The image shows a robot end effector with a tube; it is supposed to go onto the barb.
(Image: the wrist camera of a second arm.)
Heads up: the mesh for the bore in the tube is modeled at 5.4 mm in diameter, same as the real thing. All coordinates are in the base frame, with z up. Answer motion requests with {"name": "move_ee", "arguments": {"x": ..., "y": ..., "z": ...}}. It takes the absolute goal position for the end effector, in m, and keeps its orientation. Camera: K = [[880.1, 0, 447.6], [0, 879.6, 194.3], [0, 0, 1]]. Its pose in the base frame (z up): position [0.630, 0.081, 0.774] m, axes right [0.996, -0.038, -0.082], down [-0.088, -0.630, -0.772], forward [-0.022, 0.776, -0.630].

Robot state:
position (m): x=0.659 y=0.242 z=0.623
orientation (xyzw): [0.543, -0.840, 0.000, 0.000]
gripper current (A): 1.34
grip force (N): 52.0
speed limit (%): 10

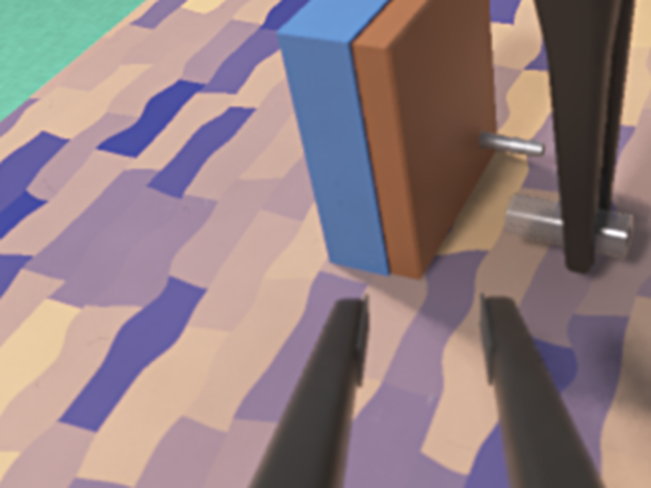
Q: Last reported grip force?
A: 52.0 N
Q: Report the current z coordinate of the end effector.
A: 0.623
